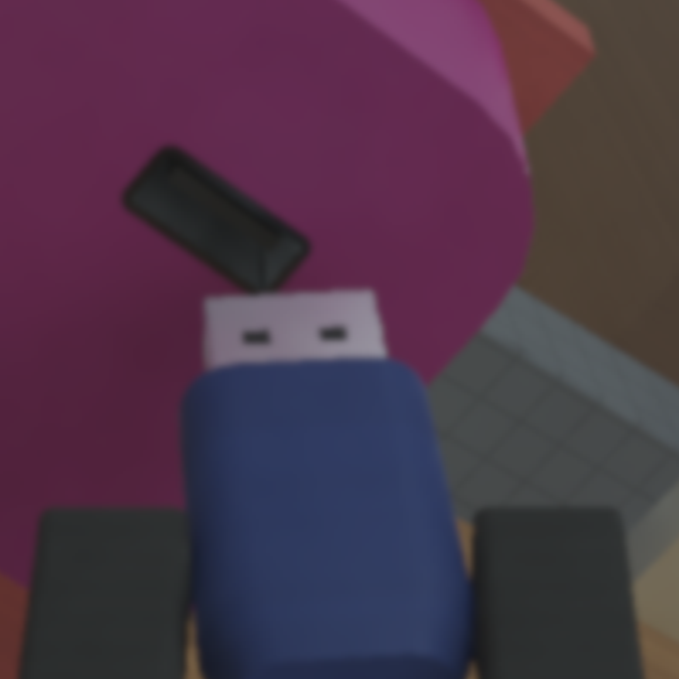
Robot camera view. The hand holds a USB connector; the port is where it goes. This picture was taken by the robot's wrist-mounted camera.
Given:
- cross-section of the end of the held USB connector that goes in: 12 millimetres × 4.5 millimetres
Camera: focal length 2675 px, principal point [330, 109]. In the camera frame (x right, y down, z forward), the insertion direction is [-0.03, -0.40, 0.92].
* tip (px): [288, 319]
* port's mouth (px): [216, 223]
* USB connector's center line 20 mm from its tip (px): [313, 483]
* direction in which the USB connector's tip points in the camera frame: [-0.09, -0.46, 0.88]
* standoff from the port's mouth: 7 mm
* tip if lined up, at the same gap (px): [215, 269]
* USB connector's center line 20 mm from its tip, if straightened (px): [292, 466]
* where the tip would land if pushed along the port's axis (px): [287, 272]
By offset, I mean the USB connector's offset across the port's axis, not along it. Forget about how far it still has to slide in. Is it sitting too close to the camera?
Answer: No
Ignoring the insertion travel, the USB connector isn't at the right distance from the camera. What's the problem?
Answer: It's too far from the camera.
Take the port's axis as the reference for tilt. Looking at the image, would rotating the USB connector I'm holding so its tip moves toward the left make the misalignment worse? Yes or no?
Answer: Yes
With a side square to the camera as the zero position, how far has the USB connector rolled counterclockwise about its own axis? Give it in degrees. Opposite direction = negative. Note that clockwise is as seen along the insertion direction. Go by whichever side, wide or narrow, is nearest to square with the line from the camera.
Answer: -7.1
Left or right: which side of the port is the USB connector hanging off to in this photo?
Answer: right
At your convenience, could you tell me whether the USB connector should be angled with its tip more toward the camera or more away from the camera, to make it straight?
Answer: Away
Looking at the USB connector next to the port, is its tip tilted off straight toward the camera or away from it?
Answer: Its tip is tilted off toward the camera.
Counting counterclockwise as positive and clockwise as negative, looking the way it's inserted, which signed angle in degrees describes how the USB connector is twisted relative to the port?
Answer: 38.8°
